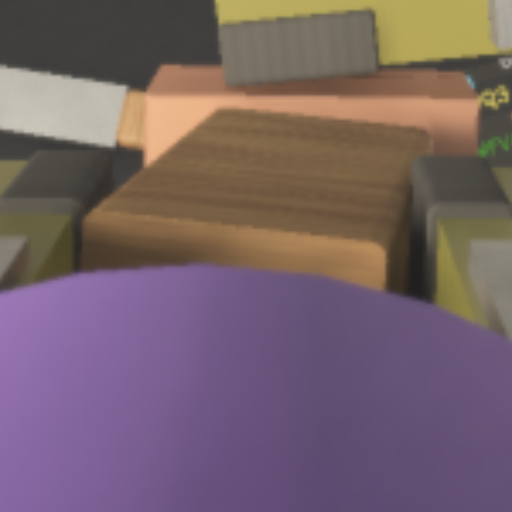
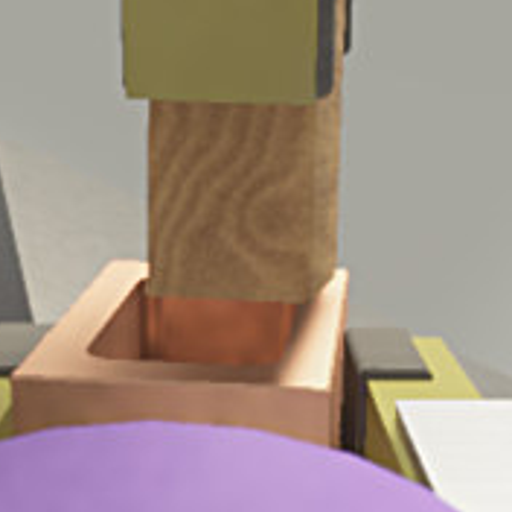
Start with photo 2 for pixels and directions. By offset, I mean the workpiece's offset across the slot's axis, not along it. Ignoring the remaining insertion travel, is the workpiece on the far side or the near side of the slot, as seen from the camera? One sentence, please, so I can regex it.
It is on the near side.
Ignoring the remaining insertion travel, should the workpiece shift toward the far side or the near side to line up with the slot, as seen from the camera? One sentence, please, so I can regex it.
It should shift toward the far side.
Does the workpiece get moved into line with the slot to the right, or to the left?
left
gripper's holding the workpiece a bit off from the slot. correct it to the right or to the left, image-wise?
to the left
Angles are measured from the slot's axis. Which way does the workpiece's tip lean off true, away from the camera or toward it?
Toward
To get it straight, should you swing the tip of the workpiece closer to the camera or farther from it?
farther
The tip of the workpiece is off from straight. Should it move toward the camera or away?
away
